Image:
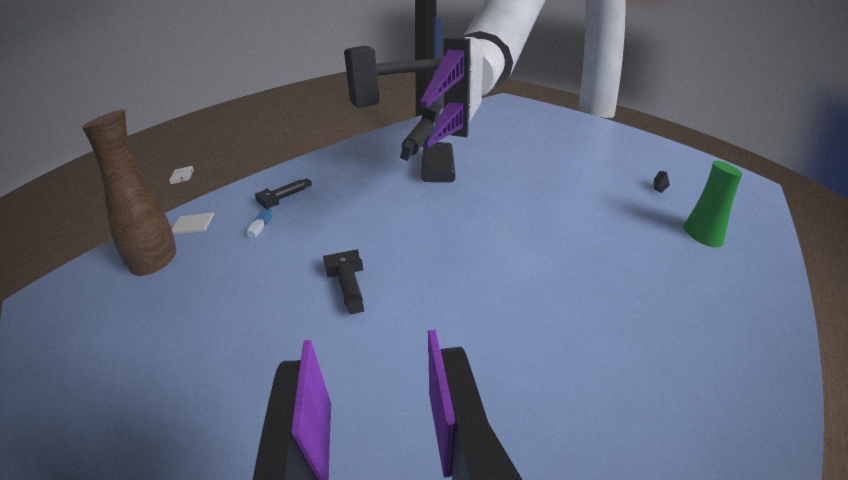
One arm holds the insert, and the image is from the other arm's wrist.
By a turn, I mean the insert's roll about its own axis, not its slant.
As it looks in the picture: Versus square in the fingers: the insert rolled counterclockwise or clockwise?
Clockwise

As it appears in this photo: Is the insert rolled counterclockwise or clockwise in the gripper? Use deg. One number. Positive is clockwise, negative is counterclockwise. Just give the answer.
17.5

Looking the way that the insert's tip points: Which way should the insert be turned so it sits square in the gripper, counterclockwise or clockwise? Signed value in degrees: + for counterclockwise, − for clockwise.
-17.5
